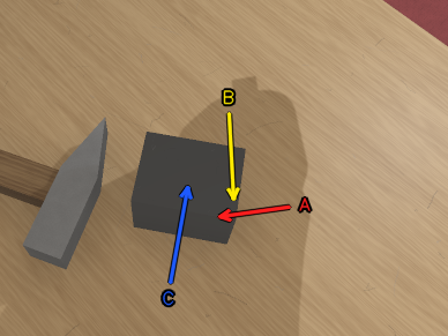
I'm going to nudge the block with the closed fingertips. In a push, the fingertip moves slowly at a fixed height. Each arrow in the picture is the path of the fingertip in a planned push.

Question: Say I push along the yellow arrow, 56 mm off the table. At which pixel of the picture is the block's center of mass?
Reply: (187, 189)

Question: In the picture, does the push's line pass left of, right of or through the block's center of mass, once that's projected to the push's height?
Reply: Right of it

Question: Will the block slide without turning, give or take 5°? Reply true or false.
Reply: false
